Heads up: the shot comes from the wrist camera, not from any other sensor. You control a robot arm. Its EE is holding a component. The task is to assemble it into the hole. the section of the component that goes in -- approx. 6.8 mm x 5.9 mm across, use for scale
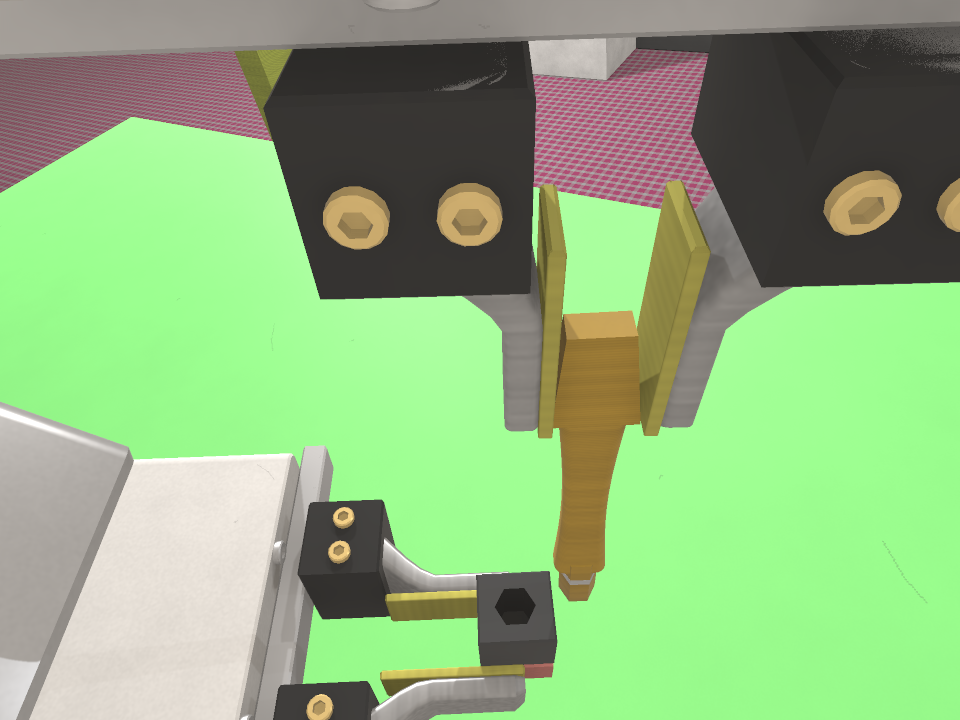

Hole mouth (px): (515, 606)
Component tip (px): (576, 586)
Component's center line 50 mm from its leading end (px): (590, 427)
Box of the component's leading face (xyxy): [559, 571, 593, 602]
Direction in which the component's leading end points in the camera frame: [0.07, 0.68, 0.73]
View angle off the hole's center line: 21.0°
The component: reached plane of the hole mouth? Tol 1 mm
No
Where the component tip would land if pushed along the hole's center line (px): (575, 593)
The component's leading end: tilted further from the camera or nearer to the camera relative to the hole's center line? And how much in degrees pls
Nearer, 0.4°
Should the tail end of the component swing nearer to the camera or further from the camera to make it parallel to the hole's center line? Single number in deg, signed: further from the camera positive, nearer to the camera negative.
-0.4
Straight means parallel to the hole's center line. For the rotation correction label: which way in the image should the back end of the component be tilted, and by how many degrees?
Right, 2.2°
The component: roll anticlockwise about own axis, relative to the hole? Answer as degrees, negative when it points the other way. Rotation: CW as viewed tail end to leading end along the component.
-1.9
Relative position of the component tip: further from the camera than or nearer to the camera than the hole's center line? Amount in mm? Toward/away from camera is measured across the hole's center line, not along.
Further, 4.2 mm
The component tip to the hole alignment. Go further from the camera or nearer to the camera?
Nearer
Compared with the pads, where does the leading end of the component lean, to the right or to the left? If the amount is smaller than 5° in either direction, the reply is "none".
none
